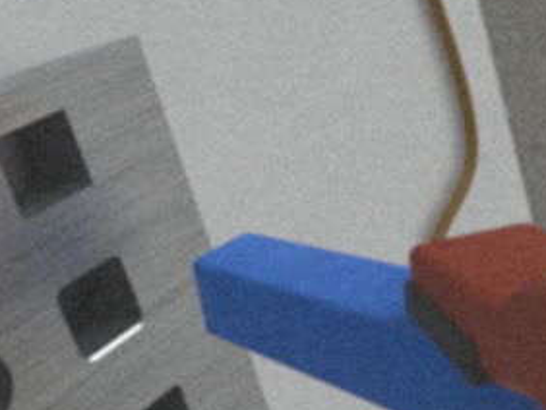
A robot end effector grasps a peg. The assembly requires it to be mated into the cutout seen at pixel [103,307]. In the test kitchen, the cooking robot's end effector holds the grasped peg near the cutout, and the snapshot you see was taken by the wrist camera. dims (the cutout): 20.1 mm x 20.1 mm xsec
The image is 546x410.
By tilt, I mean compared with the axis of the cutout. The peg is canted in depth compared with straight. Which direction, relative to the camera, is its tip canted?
Toward the camera

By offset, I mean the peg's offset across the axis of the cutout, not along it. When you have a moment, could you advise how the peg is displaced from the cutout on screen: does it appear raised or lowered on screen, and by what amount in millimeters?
Raised, 14.2 mm

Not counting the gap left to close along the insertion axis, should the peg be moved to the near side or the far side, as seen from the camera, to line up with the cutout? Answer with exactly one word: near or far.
near

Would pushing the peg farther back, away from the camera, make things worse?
Yes

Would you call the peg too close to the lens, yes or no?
No

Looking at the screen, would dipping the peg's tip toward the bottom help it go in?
Yes

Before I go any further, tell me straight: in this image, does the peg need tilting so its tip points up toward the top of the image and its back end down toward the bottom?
No

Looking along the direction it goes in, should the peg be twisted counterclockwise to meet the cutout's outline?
Yes.

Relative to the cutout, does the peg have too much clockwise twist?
Yes.

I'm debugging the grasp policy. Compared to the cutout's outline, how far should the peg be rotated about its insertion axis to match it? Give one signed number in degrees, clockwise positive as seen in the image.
-6°
